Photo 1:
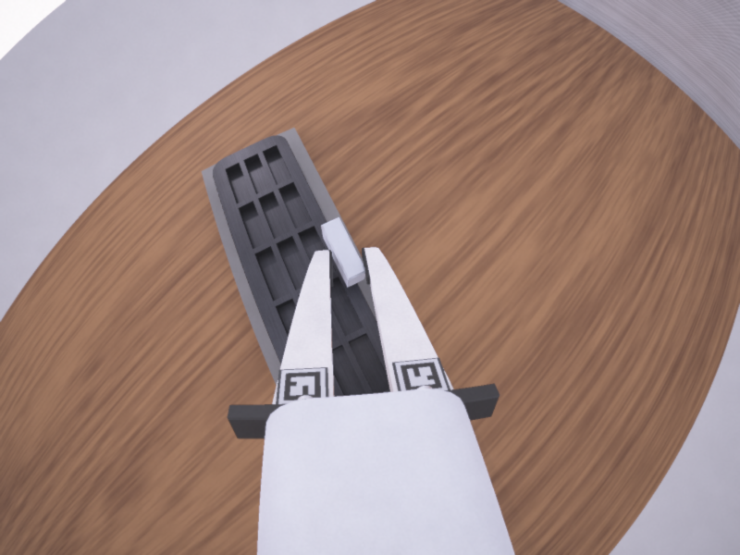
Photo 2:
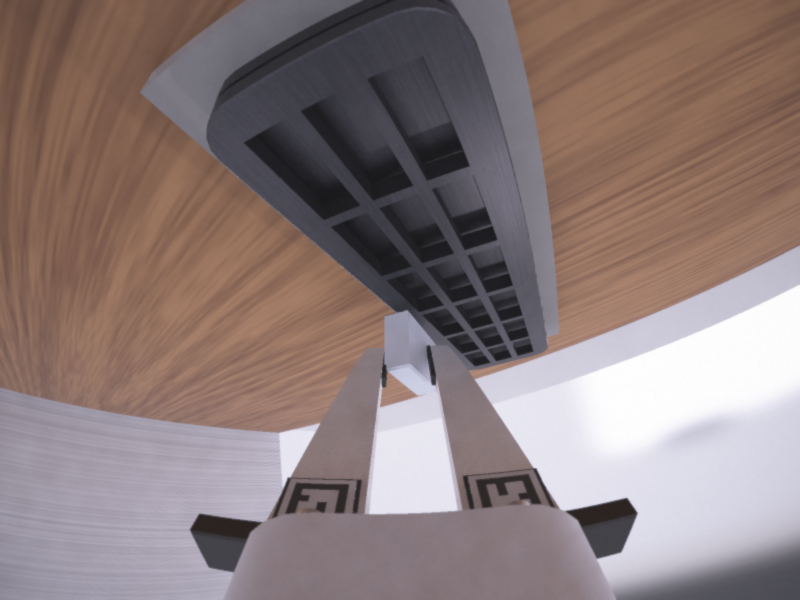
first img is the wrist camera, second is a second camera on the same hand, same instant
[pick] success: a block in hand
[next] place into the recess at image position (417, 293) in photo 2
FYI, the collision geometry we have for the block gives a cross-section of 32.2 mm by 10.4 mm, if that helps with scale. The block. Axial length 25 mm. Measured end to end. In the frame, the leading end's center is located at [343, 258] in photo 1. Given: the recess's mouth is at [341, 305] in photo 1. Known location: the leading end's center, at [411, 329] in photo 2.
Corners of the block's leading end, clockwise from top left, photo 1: [325, 238], [338, 232], [361, 278], [348, 285]
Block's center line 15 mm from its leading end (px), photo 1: [343, 252]
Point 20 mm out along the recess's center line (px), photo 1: [337, 296]
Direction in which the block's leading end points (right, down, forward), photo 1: [-0.08, 0.17, 0.98]
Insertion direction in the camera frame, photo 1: [0.02, 0.30, 0.95]
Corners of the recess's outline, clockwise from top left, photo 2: [386, 280], [416, 271], [444, 305], [418, 312]
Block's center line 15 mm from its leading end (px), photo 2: [412, 360]
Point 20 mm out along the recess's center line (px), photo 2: [425, 343]
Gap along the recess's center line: 3.6 mm
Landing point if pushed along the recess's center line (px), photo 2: [410, 321]
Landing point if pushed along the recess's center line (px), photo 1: [343, 260]

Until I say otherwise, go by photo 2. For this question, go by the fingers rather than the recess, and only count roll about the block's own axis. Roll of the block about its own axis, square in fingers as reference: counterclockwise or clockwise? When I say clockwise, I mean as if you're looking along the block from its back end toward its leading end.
Counterclockwise

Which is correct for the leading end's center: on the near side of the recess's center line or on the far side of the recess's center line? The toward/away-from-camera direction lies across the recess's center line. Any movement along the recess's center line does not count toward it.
Far side

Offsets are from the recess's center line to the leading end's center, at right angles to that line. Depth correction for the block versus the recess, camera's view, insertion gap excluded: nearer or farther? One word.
nearer

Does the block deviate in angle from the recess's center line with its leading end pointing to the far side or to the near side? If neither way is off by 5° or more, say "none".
Far side
